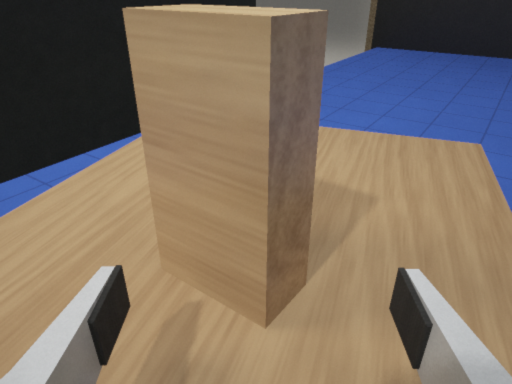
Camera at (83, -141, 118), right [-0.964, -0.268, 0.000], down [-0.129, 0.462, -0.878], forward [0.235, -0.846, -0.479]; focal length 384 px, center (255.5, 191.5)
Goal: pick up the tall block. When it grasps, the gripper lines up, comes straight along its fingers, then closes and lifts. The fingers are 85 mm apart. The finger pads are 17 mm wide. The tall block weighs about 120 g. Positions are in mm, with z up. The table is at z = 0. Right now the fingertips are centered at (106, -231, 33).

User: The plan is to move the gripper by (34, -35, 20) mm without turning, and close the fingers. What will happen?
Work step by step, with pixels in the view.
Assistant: Open fingertips: (90, 172) and (307, 173)
Their height above the table: 53 mm
Way in: a finger hits the tall block at (309, 199).
Answer: A finger hits the tall block on the way in.

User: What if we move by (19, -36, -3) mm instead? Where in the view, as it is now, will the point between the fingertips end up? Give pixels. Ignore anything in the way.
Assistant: (238, 226)

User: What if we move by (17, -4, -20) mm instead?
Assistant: (218, 312)
